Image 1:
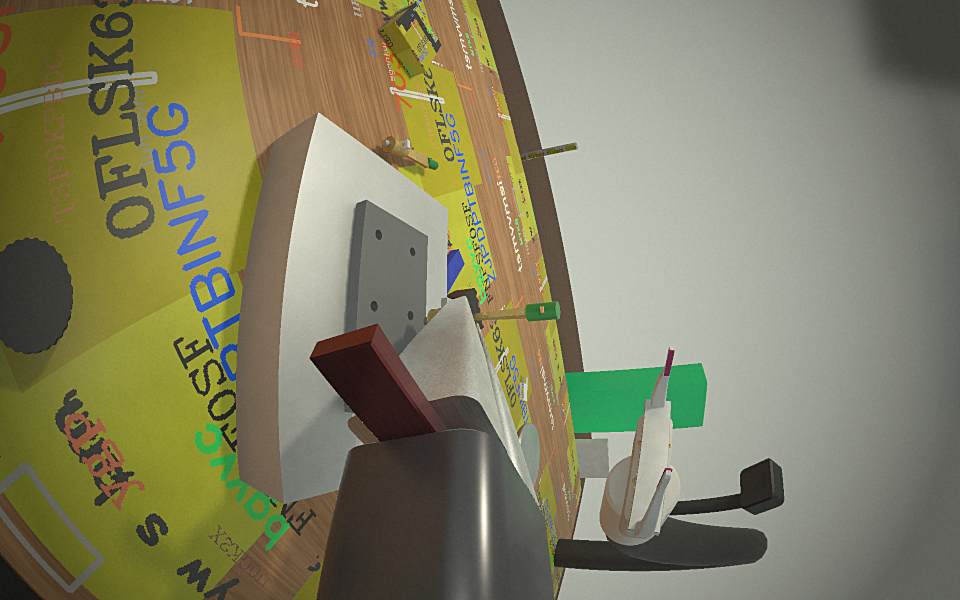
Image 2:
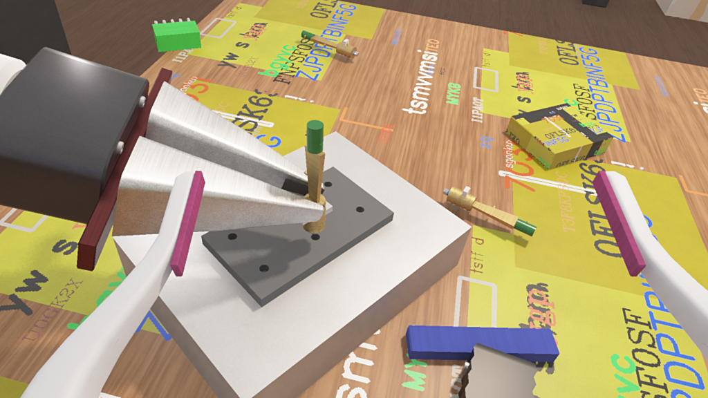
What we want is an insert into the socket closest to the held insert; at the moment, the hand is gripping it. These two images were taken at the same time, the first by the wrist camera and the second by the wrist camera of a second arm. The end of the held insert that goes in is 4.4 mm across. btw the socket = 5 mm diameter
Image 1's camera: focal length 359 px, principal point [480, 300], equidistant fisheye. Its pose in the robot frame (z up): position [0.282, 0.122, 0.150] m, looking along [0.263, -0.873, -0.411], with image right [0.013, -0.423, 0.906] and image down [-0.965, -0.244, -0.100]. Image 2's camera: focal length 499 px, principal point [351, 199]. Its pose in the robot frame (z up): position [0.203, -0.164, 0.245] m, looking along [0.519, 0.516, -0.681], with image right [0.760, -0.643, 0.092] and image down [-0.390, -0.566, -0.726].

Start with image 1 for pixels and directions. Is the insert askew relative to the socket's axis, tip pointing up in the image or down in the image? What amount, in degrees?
0 degrees
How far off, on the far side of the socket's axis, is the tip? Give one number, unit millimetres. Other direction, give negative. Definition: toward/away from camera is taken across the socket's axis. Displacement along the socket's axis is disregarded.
1.3
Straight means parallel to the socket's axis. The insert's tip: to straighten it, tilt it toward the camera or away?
Toward, by 2°.
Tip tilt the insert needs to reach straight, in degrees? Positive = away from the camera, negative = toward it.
-2°
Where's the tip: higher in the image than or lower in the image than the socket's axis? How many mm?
lower, 3.5 mm
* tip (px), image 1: [425, 321]
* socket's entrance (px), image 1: [410, 315]
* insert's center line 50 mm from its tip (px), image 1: [519, 313]
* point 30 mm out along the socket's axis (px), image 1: [462, 310]
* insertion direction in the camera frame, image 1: [-0.91, 0.10, 0.41]
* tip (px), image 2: [313, 231]
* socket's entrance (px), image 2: [315, 236]
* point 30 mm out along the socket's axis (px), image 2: [318, 196]
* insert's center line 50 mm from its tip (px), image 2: [314, 156]
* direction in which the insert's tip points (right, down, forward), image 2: [-0.06, 0.74, 0.67]
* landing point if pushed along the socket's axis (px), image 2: [313, 241]
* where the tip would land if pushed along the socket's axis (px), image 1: [412, 322]
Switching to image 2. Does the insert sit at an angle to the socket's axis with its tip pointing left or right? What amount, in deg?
right, 2 degrees
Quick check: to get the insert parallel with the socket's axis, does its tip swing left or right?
left
